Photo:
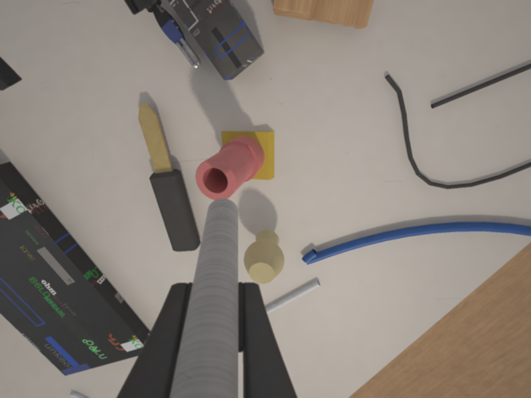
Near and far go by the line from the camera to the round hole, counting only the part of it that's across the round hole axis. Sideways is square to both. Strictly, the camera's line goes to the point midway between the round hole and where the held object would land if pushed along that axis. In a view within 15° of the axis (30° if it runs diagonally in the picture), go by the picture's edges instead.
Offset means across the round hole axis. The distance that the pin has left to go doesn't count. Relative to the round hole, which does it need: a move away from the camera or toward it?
away

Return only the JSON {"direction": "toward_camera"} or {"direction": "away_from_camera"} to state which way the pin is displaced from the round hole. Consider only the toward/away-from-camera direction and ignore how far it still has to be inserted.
{"direction": "toward_camera"}

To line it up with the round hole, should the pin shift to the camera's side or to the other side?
the other side

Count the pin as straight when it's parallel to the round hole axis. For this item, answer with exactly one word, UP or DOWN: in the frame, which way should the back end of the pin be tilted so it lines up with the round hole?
UP

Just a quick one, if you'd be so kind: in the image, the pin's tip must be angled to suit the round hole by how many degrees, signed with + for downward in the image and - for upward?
+16°

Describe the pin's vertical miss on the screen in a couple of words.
Too far down

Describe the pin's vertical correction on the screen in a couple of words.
Move it up

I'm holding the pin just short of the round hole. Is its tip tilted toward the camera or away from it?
Away from the camera.

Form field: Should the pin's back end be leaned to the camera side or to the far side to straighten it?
The back end should be leaned 12° to the far side.
